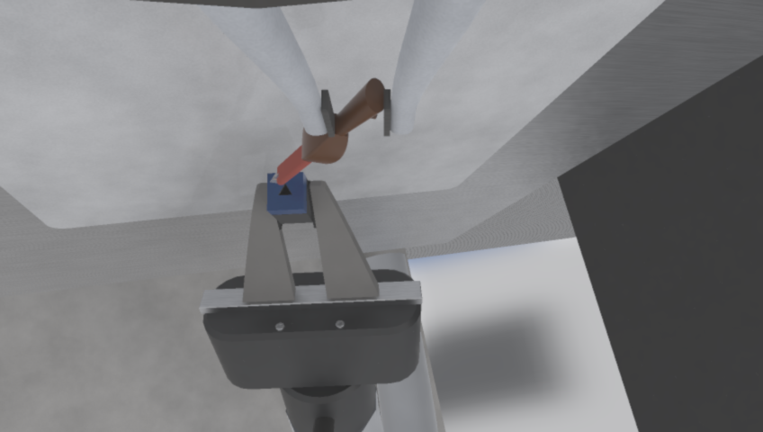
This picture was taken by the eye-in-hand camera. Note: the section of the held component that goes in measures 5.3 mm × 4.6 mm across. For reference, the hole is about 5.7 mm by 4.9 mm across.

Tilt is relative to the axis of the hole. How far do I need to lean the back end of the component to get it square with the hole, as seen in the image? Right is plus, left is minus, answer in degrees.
-29°
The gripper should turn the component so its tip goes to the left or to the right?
So the tip goes to the right.
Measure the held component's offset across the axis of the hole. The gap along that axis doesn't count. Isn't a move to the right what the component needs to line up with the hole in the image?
Yes
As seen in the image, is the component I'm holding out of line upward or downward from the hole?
upward
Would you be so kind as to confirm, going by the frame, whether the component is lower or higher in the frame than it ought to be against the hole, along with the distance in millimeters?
Higher, 4.4 mm
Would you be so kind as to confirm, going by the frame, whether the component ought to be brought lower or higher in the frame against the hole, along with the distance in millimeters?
Lower, 4.4 mm
